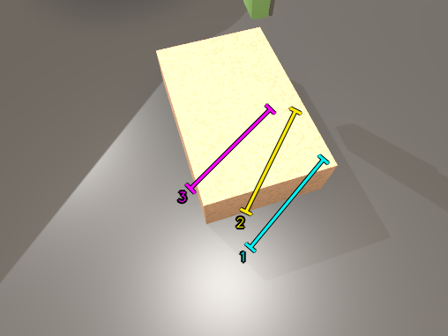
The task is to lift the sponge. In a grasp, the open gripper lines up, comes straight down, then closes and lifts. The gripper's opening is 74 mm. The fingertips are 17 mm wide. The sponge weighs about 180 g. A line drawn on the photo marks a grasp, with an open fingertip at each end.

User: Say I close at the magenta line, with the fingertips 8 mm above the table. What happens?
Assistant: A finger hits the sponge on the way in.
